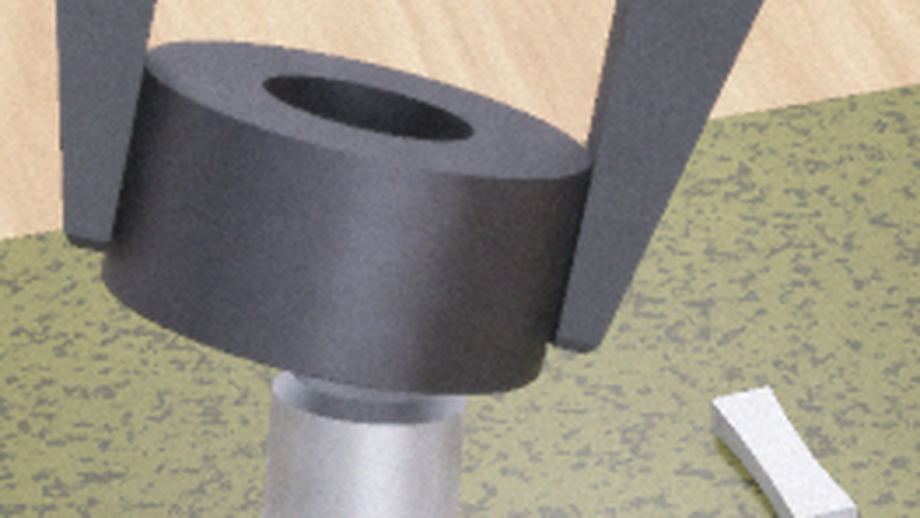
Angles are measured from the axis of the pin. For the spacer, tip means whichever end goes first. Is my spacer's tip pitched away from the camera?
No.
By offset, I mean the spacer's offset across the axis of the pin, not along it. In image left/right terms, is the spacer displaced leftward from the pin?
Yes
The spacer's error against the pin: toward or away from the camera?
Toward
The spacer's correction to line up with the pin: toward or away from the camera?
Away
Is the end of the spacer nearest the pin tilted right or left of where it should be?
left
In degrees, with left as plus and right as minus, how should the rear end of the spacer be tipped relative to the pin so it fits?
+8°
